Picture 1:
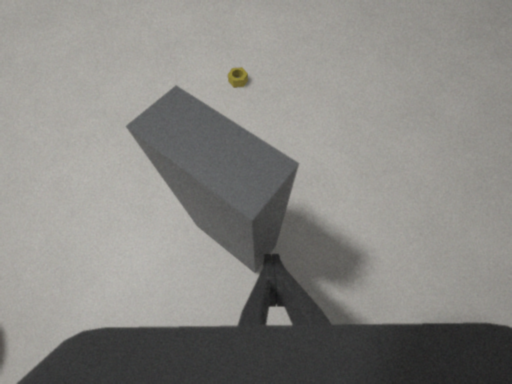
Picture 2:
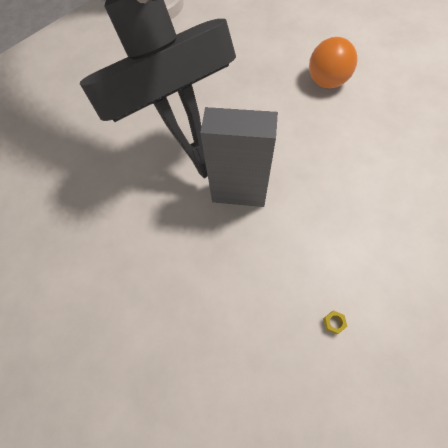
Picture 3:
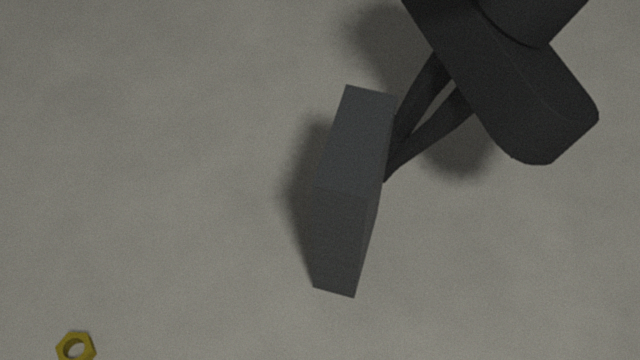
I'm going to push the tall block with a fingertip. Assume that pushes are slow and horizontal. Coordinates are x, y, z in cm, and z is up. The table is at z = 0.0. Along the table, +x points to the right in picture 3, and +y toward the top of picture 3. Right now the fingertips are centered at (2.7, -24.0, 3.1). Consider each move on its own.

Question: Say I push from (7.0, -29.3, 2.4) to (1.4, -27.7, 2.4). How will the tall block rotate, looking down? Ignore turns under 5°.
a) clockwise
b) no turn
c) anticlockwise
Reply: b

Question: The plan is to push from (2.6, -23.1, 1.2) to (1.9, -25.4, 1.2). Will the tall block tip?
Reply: No.

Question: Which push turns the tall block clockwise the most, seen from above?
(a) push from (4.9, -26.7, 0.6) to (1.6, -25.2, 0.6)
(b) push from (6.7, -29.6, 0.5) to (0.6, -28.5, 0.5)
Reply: (b)
